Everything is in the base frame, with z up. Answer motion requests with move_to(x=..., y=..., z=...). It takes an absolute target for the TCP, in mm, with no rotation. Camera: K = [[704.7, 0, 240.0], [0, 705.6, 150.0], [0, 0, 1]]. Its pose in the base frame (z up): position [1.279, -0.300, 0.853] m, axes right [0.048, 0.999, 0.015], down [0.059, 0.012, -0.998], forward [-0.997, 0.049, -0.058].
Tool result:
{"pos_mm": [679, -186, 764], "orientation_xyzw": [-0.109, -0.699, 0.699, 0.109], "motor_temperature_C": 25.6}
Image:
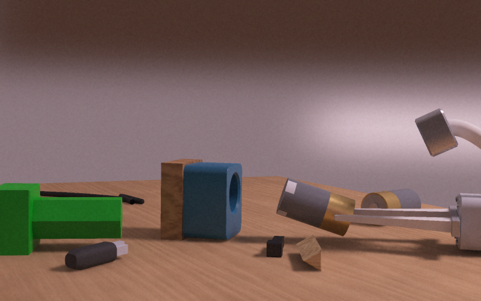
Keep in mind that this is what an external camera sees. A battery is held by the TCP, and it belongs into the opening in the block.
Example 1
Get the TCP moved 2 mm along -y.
move_to(x=679, y=-188, z=764)
